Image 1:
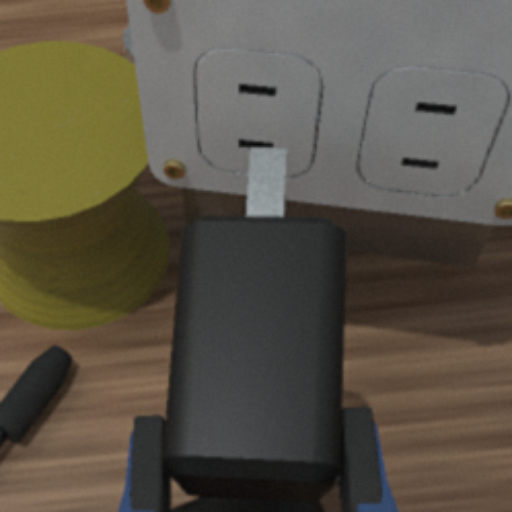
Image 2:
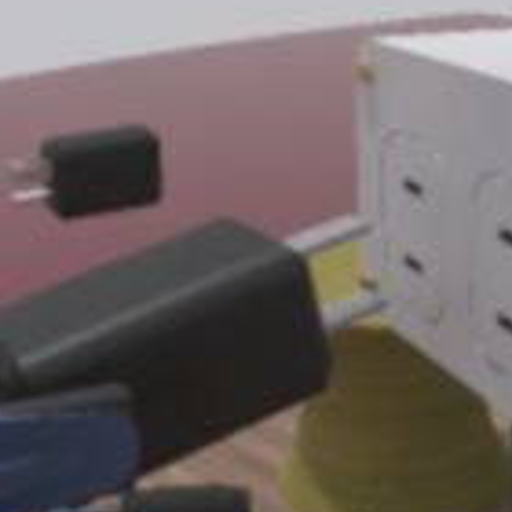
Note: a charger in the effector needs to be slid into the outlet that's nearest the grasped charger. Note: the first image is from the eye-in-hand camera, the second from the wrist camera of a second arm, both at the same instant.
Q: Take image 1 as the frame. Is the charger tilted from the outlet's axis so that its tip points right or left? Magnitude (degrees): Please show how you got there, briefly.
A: Tip at [268, 170]
50 mm back along its center line: [253, 430]
If it were straight, that would be at [217, 406]
The difference has a component of 42.2 px right
At about 6.11 px/mm, that's 42.2 / 6.11 = 6.9 mm
Its tail end leans asin(6.9 / 50) = 8° that way, so its tip points left
Final answer: Left, 8°
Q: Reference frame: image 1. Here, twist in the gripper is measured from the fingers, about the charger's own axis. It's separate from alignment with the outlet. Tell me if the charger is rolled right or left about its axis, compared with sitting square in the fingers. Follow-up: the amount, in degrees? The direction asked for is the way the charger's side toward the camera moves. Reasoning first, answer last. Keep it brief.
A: Across its tip, its midline runs from [251, 170] to [285, 170]
Square in the fingers, that would run from [251, 169] to [285, 170]
So it's rolled about 1° left
Final answer: Left, 1°
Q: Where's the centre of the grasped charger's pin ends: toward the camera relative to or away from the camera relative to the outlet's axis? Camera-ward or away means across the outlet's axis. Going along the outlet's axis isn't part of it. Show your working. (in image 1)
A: Image 1: tip at [268, 170], outlet at [256, 118]
Image 2: tip at [370, 260], outlet at [412, 226]
Let g be the gap along the axis, d the offset away from image 1's camera, and s the offset to the right in image 1
s ≈ 4.3 mm
In image 1 it looks 8.0 mm out along the axis: 0.68 g + 0.73 d - 0.01 s = 8.0
In image 2 it looks 4.2 mm across the axis (down is positive): 0.9 d + 0.44 s = 4.2
Solving: g = 9.1 mm, d = 2.6 mm
Final answer: Away
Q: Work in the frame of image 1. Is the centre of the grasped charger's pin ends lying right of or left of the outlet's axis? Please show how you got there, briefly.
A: Tip at [268, 170], outlet at [256, 118]
Gap along the axis ≈ 9.1 mm
Pushed straight in, it lands at [276, 134]
Its miss has a component of 22.9 px right
Scale that way ≈ 5.34 px/mm
Offset = 22.9 / 5.34 = 4.3 mm
Final answer: Right
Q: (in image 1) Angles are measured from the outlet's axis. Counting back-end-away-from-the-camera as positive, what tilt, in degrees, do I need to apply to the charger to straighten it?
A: -9 degrees
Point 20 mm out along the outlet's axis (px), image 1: [237, 201]
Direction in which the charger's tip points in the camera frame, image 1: [0.07, -0.97, 0.24]
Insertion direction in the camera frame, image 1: [0.20, -0.90, 0.39]
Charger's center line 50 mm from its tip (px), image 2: [73, 389]
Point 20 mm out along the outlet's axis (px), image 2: [294, 244]
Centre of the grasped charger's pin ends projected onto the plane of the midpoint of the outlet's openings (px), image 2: [423, 251]
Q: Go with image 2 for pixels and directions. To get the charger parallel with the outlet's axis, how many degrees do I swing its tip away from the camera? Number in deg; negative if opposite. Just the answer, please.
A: -3
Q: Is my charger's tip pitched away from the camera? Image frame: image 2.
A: Yes.
